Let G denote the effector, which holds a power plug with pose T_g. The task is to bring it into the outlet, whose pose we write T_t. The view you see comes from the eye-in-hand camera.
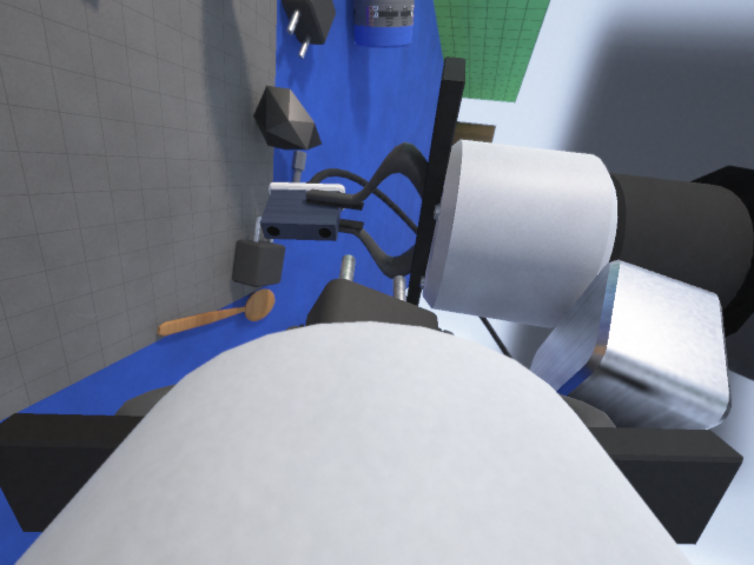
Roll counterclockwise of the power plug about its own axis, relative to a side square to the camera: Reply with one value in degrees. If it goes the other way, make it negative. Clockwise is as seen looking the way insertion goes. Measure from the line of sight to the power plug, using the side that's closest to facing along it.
-24.8
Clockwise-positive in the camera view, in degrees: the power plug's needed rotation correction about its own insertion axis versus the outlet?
-25.9°
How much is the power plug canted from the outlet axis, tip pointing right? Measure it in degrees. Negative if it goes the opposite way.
2.0
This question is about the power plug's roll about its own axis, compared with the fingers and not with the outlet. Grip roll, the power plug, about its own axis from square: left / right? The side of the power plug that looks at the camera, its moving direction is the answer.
Right
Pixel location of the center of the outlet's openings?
(299, 232)
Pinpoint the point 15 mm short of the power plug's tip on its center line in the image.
(372, 303)
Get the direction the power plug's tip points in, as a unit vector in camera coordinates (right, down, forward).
[0.04, -0.73, 0.68]
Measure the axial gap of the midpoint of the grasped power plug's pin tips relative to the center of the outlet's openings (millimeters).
18.3
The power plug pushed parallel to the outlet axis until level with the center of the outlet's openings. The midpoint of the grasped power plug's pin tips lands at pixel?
(375, 232)
